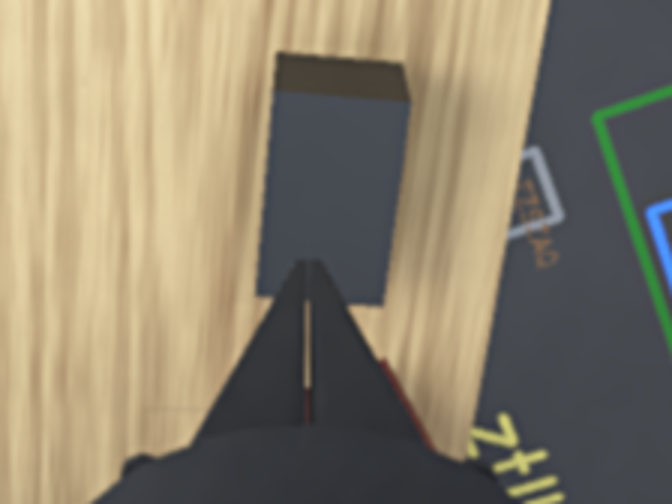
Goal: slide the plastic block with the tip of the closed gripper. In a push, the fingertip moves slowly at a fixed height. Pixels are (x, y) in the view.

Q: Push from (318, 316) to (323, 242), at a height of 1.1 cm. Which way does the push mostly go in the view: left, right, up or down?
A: up

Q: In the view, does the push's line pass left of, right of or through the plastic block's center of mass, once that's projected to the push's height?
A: Through it

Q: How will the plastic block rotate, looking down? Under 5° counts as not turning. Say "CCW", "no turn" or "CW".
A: no turn
